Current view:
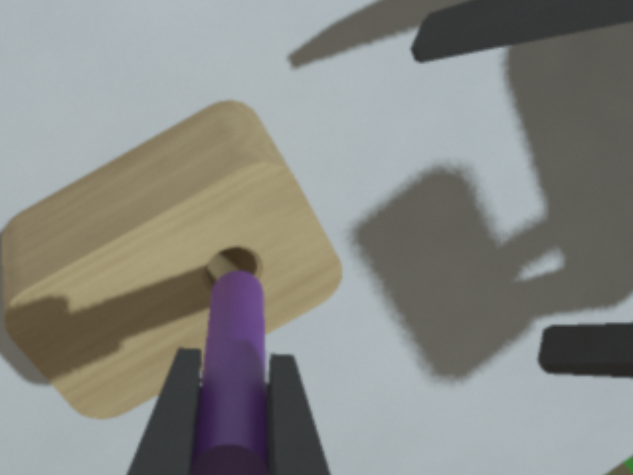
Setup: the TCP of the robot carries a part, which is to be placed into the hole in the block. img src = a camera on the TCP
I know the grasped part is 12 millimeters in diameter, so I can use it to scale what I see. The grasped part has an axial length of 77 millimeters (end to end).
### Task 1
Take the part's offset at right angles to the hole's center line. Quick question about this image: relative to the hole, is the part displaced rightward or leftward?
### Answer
It's displaced leftward.
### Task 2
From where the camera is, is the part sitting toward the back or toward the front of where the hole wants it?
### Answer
front
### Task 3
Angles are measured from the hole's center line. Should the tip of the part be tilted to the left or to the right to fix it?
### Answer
The tip should be tilted to the left.
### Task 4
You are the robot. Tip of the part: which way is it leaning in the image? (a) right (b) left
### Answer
a
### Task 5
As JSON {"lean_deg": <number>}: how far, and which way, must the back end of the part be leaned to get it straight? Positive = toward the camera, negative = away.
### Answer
{"lean_deg": -18.7}
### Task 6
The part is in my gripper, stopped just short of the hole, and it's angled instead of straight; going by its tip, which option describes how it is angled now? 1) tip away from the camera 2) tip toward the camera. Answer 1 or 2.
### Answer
1
